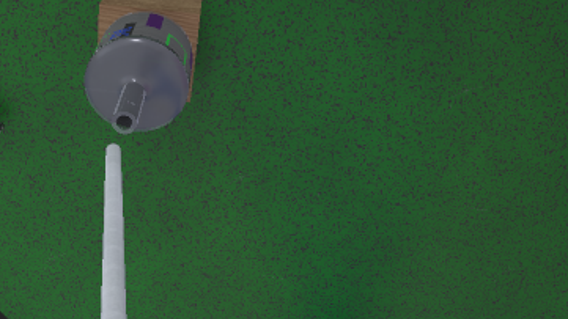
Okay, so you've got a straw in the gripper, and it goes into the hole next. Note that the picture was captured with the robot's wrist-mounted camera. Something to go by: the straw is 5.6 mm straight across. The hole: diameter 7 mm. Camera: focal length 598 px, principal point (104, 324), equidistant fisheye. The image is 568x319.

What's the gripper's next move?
Swing the straw's rear end 6° left and 13° farther from the camera, pivoting on its leading end. Move the straw 0.7 mm right and 2.1 mm farther from the camera. Then push it straight in.
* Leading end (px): (113, 150)
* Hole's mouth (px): (124, 122)
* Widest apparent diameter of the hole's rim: 17 px
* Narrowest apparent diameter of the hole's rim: 14 px
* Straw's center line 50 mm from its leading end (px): (113, 205)
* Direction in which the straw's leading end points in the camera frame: [0.01, -0.59, 0.81]
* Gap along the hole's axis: 27.6 mm
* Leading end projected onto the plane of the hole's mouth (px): (123, 118)
